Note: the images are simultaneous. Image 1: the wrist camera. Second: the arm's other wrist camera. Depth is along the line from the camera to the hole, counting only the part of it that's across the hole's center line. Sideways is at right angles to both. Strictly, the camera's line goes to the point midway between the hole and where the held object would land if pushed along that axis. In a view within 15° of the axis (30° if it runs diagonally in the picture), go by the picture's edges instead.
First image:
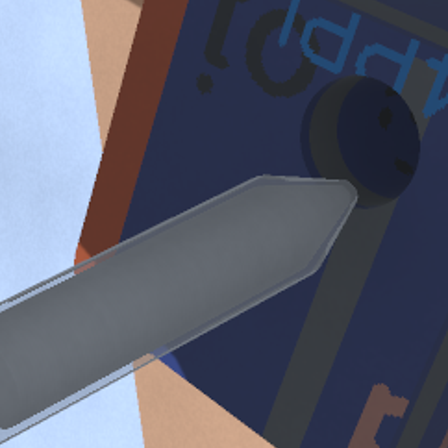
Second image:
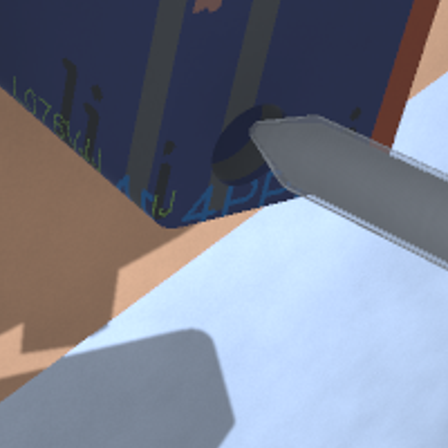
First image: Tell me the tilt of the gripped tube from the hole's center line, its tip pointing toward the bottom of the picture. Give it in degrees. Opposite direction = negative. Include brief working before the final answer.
Tip at (346, 192)
30 mm back along its center line: (135, 301)
If it were straight, that would be at (143, 243)
The difference has a component of 56.5 px toward the bottom of the picture
At about 10.73 px/mm, that's 56.5 / 10.73 = 5.3 mm
Its tail end leans asin(5.3 / 30) = 10° that way, so its tip points toward the top of the picture
Answer: -10

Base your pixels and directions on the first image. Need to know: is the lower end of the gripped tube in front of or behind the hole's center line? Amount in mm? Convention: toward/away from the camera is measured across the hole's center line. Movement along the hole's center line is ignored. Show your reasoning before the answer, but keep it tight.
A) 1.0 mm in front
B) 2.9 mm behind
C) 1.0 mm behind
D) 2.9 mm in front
The first image: tip at (346, 192), hole at (357, 142)
The second image: tip at (257, 130), hole at (251, 145)
Let g be the gap along the axis, d the offset away from the first image's camera, and s the offset downward in the first image
s ≈ 4.8 mm
In the first image it looks 2.2 mm out along the axis: 0.58 g + 0.81 d - 0.02 s = 2.2
In the second image it looks -2.2 mm across the axis (down is positive): -0.97 d - 0.25 s = -2.2
Solving: g = 2.5 mm, d = 1.0 mm
Answer: C

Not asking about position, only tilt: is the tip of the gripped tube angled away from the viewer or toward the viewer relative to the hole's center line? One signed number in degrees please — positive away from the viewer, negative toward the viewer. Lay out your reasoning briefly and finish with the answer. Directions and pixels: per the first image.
Tip at (346, 192)
30 mm back along its center line: (135, 301)
If it were straight, that would be at (143, 243)
The difference has a component of 27.1 px away from the viewer
At about 7.79 px/mm, that's 27.1 / 7.79 = 3.5 mm
Its tail end leans asin(3.5 / 30) = 7° that way, so its tip points toward the viewer
Answer: -7
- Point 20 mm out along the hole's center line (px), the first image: (229, 170)
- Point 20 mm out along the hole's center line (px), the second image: (343, 218)
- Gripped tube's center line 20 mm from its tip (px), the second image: (356, 177)
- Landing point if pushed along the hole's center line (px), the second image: (246, 121)
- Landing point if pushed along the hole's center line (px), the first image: (360, 189)

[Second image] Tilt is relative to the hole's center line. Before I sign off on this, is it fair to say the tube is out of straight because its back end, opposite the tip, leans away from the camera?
No

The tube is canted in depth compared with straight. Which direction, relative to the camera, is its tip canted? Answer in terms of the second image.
Away from the camera

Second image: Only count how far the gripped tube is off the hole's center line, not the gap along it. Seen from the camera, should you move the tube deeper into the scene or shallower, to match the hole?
Deeper

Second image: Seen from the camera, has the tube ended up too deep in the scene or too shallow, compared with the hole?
Too shallow

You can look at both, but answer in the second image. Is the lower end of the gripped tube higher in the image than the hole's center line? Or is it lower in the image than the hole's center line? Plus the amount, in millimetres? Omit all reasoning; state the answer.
2.2 mm higher

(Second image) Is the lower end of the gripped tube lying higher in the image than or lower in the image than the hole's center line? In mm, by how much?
2.2 mm higher
